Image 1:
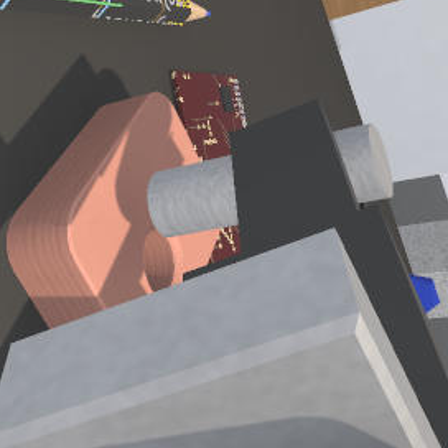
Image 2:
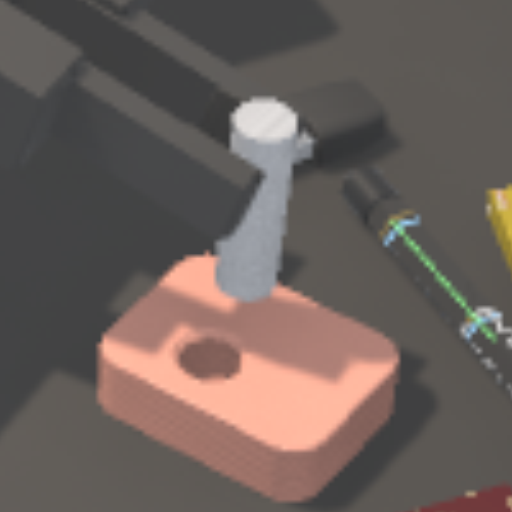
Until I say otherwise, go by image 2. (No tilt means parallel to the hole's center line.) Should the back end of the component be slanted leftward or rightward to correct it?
It should be slanted leftward.
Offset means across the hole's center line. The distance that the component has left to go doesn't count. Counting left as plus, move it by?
5 mm
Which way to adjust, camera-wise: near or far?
Near.
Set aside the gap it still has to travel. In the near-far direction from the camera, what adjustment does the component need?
Move it nearer the camera.
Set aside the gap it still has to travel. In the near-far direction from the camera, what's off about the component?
It's too far from the camera.
